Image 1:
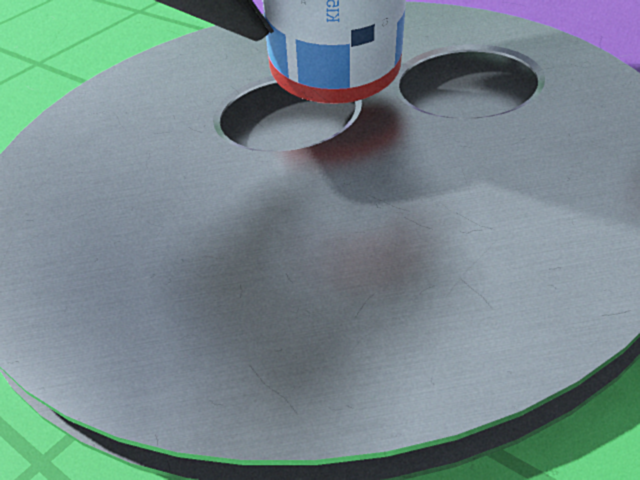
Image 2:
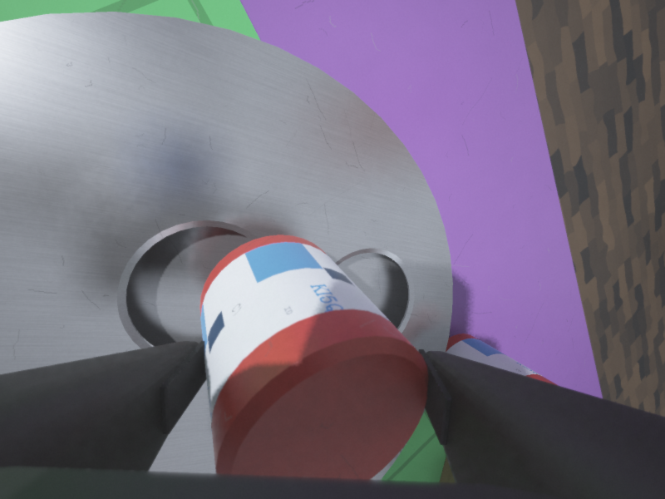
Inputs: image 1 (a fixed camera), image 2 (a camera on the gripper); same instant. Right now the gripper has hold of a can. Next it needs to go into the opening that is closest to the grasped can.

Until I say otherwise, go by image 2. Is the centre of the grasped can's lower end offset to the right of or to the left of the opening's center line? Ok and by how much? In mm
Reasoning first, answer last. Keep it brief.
Leading end at x=272, y=295, opening at x=208, y=296
Gap along the axis ≈ 10.1 mm
Pushed straight in, it lands at x=265, y=285
Its miss has a component of 57.6 px right
Scale that way ≈ 3.16 px/mm
Offset = 57.6 / 3.16 = 18.2 mm
So: right, 18.2 mm
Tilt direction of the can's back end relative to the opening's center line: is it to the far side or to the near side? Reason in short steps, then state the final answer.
If it were straight, the can would be seen about 25° from end-on
It's seen about 35° from end-on
Its back end leans 35 - 25 = 10° to the far side, so its leading end points to the near side
So: far side
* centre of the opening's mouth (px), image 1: x=287, y=109
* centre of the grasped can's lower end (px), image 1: x=335, y=64
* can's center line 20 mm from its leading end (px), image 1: x=334, y=10
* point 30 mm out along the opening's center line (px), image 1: x=272, y=22
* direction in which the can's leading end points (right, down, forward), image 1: [0.03, 0.62, 0.78]
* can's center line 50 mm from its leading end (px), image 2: x=341, y=439
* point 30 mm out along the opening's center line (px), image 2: x=214, y=340
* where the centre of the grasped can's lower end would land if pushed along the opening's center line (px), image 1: x=338, y=92
